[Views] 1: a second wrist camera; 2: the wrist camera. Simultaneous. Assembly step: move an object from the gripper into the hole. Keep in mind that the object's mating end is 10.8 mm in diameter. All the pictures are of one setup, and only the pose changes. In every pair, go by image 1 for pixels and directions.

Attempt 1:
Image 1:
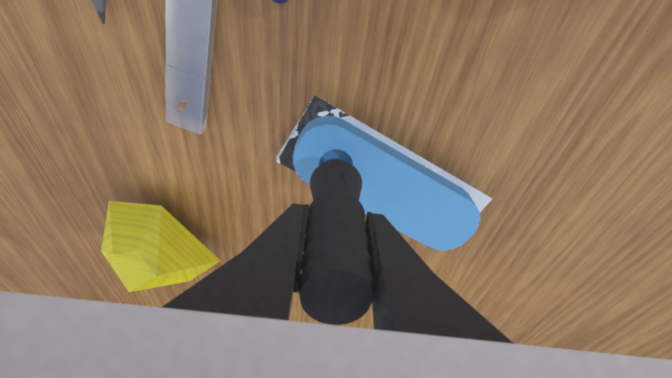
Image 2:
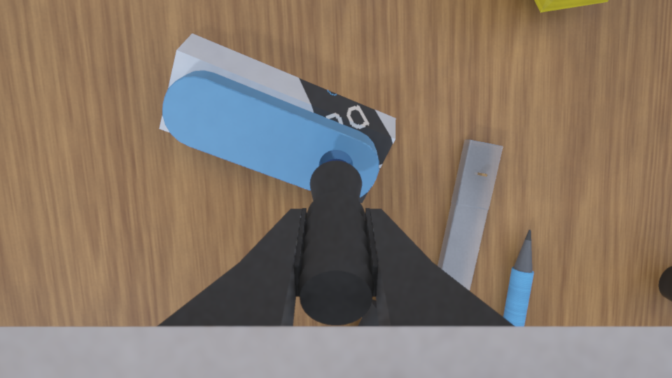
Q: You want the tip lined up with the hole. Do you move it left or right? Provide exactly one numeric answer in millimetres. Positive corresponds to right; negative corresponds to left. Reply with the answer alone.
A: 0
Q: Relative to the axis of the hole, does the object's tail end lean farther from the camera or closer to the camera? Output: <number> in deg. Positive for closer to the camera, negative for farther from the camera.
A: 0
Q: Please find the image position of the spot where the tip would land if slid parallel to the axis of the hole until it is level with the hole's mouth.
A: (336, 165)

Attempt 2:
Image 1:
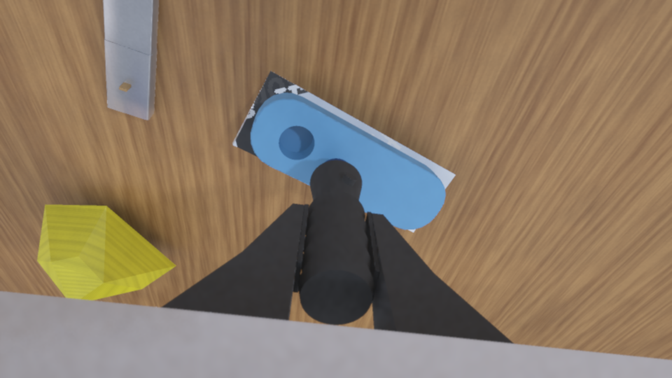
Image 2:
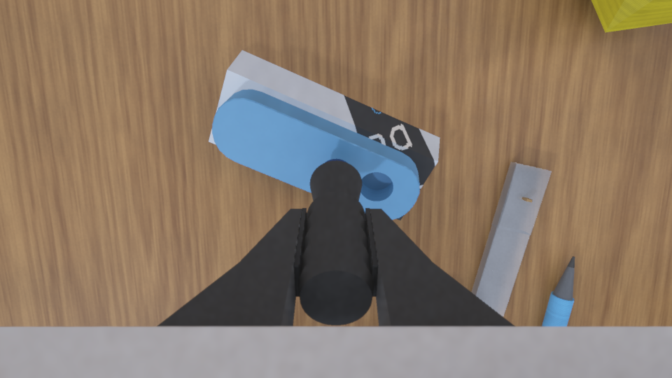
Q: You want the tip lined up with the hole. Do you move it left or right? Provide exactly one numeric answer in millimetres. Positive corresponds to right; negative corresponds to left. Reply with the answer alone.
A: -10
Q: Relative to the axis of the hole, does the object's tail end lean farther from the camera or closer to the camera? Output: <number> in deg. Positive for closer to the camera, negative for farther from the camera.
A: -1
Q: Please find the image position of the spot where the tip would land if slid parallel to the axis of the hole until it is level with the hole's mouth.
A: (334, 167)

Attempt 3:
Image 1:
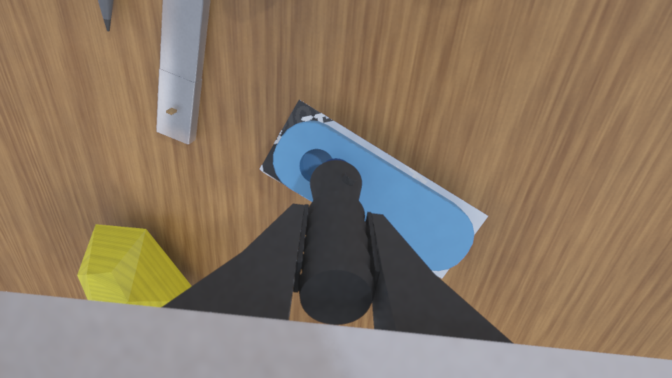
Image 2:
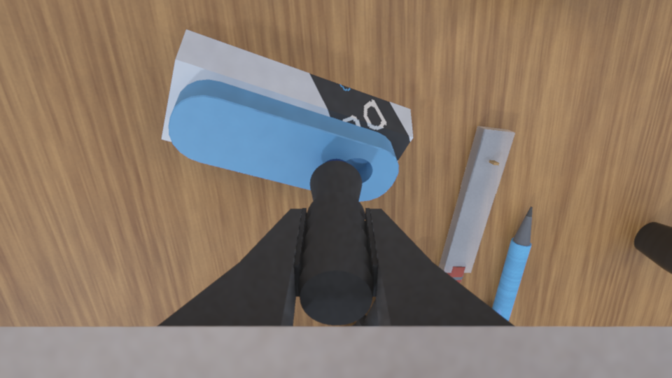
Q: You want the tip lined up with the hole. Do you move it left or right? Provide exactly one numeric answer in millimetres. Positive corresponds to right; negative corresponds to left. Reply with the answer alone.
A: -6
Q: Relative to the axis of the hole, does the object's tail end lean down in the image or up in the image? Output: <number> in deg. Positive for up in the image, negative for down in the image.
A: -15
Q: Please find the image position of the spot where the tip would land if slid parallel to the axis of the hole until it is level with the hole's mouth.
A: (336, 172)

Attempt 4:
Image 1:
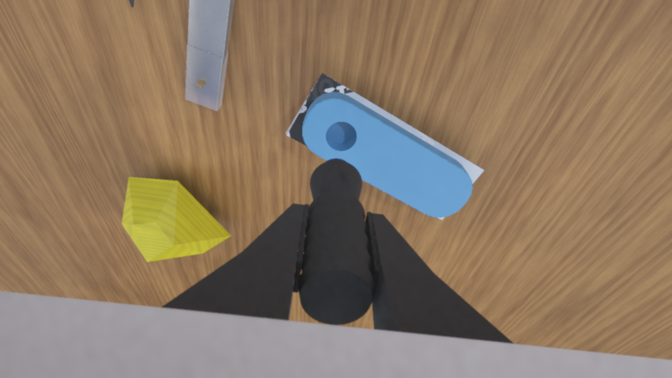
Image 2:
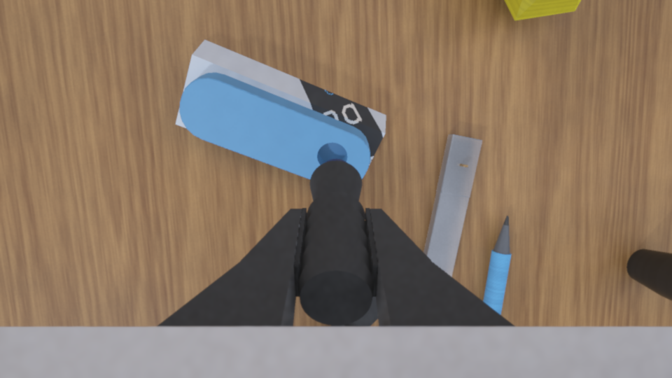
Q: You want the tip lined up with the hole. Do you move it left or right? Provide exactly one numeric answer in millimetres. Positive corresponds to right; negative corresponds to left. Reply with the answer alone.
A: 2
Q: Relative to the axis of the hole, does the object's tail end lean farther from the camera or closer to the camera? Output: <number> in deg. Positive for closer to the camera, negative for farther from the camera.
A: 0
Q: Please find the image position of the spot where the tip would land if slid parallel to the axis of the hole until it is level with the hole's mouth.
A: (336, 146)
